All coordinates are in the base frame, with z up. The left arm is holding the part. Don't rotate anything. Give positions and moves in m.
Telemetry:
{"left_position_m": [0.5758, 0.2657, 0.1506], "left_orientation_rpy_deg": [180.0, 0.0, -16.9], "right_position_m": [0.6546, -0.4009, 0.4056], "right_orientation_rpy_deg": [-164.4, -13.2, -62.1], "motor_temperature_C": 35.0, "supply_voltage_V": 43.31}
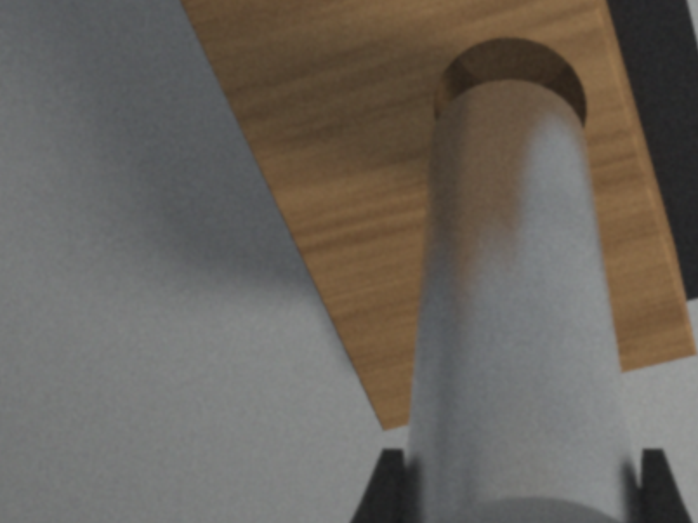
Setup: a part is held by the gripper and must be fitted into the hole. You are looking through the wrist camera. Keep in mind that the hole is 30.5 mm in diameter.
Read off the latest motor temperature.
35.0 C

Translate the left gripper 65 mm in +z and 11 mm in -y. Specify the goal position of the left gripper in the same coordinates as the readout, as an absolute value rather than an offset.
[0.5758, 0.2547, 0.2156]
